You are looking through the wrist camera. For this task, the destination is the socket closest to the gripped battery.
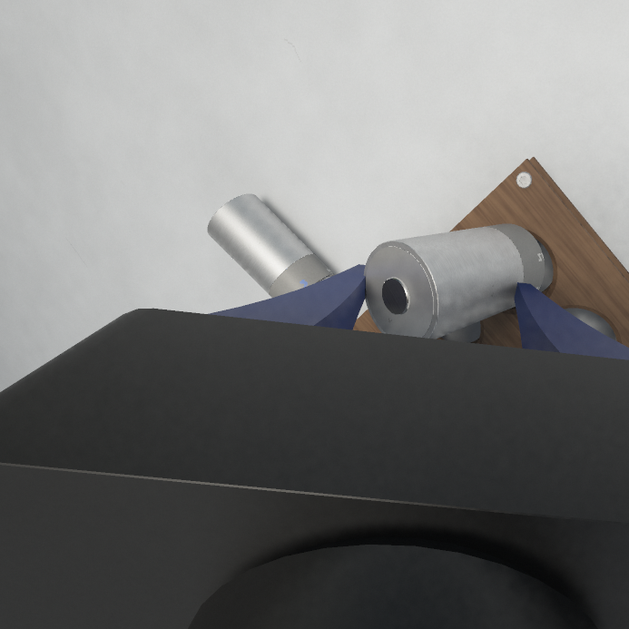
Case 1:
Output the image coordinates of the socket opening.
(511, 272)
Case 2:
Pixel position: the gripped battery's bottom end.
(508, 265)
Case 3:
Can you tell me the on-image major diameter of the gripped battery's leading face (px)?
82 px
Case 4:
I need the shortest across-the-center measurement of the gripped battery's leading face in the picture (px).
68 px
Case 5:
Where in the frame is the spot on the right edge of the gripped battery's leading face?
(544, 271)
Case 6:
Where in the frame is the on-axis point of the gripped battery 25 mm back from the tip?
(470, 275)
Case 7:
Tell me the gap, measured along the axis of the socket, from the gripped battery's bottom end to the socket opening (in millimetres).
11.2 mm
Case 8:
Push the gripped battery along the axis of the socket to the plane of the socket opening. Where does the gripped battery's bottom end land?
(514, 257)
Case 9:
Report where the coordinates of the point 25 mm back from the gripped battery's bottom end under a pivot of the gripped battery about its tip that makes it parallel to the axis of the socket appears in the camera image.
(492, 283)
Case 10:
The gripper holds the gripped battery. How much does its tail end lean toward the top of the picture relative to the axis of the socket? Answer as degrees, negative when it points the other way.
4
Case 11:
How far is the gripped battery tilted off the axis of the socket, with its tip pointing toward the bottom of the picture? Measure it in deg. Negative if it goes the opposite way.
4
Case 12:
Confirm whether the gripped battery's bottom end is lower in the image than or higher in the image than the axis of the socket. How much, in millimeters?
higher, 6.4 mm
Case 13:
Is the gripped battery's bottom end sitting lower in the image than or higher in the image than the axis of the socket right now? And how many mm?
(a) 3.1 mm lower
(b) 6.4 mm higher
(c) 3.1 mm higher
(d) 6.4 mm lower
b
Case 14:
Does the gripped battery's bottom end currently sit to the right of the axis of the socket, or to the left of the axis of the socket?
right
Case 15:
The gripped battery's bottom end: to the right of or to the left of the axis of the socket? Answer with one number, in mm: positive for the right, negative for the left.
1.2
